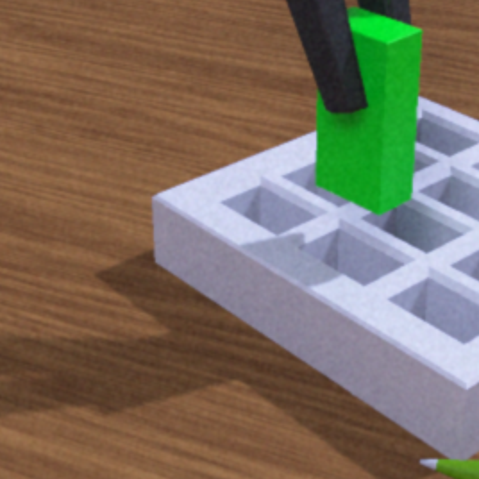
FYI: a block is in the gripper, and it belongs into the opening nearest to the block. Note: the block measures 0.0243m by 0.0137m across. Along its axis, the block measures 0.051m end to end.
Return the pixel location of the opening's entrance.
[350, 250]
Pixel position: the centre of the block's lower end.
[363, 192]
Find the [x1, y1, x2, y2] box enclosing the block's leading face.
[315, 170, 411, 216]
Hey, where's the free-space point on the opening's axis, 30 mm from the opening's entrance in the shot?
[354, 157]
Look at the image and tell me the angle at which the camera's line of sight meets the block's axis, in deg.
61°
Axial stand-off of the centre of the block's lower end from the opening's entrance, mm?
17.4 mm
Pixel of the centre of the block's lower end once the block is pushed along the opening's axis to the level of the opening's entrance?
[361, 245]
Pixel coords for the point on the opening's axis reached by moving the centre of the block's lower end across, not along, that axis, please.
[352, 197]
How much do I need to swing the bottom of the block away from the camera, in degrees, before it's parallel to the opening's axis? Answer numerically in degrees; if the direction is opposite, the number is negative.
0
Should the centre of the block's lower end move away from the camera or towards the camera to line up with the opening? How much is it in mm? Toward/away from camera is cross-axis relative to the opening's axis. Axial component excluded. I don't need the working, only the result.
towards, 2.9 mm
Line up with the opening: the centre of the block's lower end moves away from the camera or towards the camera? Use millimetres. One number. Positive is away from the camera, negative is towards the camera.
-2.9
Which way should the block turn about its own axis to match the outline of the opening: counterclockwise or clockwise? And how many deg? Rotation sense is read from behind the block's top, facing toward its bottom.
clockwise, 2°
